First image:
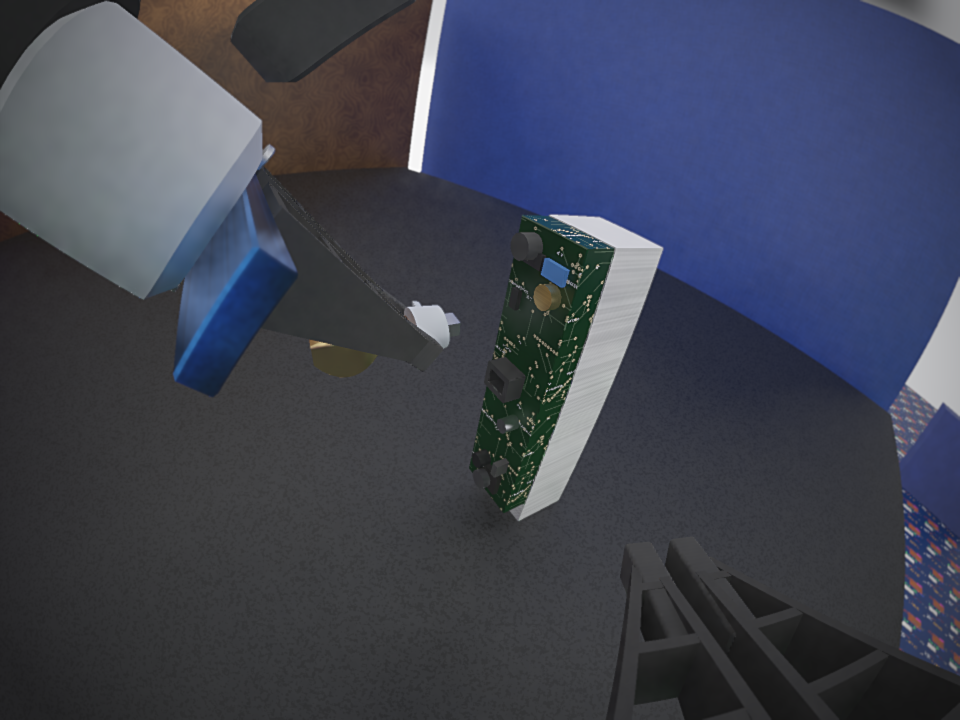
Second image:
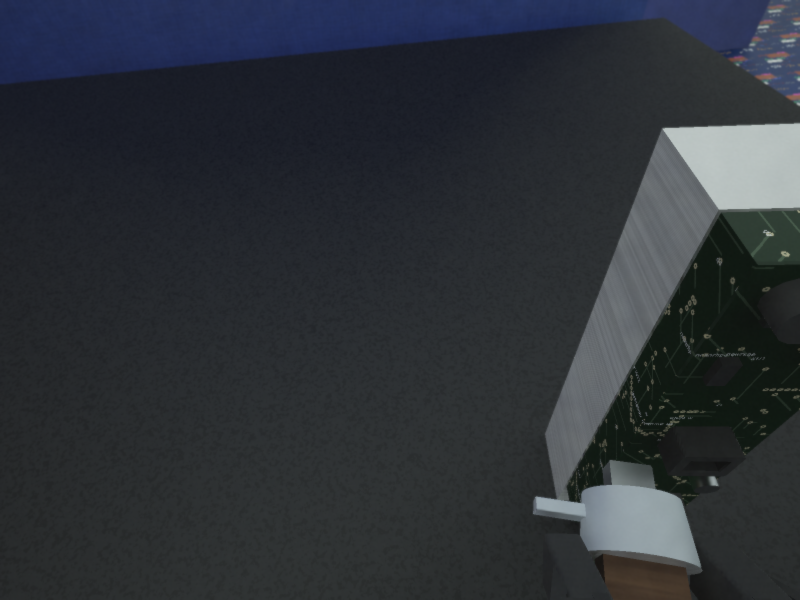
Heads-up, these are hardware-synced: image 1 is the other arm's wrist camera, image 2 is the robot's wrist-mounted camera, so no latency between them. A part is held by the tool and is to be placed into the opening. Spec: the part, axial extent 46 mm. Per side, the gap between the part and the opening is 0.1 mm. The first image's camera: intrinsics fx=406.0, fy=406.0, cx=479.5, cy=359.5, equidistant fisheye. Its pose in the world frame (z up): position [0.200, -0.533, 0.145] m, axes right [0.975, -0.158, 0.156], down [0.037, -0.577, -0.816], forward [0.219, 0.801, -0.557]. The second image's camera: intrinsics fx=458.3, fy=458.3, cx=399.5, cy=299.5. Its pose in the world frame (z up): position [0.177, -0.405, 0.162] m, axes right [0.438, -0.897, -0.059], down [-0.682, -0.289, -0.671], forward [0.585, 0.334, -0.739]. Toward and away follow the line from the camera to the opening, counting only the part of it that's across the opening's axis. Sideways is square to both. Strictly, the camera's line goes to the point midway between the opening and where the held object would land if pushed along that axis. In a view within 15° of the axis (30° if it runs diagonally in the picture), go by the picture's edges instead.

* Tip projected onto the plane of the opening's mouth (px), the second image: (618, 441)
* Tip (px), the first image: (456, 323)
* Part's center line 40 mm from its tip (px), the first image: (330, 346)
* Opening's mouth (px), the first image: (496, 381)
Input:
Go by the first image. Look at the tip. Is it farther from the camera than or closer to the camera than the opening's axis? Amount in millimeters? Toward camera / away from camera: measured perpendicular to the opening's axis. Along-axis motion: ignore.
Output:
Farther, 8.3 mm
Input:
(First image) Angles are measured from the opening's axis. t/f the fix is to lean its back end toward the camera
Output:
true
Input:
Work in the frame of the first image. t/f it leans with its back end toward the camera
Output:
false
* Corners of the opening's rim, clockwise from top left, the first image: (491, 369), (504, 382), (501, 394), (488, 381)
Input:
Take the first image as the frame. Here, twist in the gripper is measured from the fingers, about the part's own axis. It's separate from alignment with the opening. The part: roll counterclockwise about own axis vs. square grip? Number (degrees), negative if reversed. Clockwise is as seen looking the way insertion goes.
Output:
1
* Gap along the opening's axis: 4.6 mm
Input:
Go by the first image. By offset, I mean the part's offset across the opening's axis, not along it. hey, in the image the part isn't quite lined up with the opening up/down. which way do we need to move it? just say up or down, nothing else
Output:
down
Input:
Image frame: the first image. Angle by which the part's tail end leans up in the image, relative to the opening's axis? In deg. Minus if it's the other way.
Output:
1
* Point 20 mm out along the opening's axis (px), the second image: (754, 585)
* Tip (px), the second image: (626, 466)
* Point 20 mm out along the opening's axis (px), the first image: (438, 397)
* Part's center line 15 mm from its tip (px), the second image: (638, 563)
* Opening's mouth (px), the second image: (705, 467)
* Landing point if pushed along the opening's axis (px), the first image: (468, 321)
